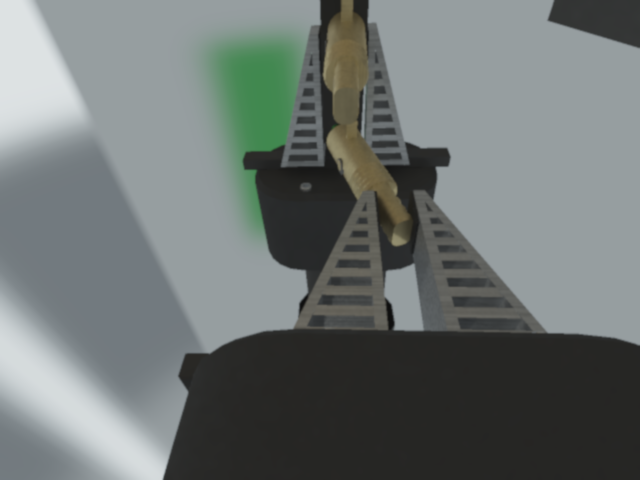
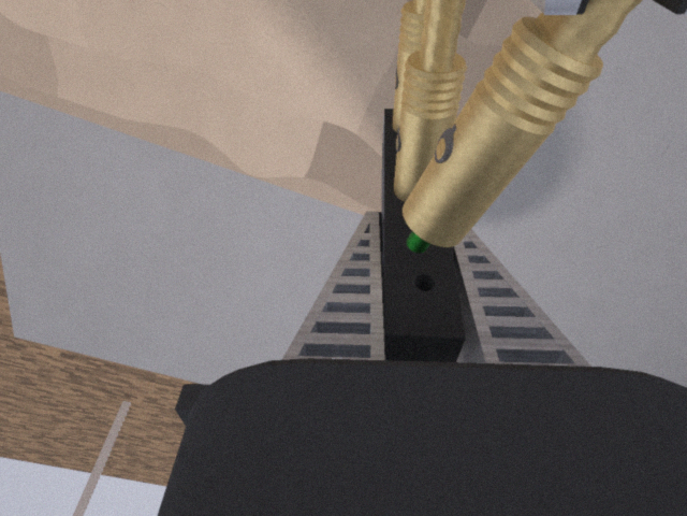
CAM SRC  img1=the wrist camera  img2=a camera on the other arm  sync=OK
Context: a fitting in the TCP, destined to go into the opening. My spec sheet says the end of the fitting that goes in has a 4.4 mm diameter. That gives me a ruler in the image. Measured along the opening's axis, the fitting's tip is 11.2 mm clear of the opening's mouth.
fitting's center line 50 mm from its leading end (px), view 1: (390, 213)
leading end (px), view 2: (415, 245)
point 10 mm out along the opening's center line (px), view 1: (344, 128)
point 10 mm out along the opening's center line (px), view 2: (430, 252)
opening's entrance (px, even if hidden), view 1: (344, 115)
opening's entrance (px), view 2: (424, 282)
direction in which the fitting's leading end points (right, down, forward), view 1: [-0.30, -0.70, 0.65]
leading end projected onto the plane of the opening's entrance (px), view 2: (410, 279)

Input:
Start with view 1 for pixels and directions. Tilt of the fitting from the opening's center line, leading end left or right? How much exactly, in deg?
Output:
left, 20°

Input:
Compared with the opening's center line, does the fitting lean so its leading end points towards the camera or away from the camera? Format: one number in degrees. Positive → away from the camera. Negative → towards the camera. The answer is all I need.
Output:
0
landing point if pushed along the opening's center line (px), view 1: (337, 113)
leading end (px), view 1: (336, 129)
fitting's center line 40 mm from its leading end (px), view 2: (553, 53)
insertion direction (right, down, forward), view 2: [0.02, 0.66, 0.75]

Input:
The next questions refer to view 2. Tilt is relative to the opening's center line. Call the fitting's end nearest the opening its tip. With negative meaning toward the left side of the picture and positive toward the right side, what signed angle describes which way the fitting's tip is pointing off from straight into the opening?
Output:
-20°
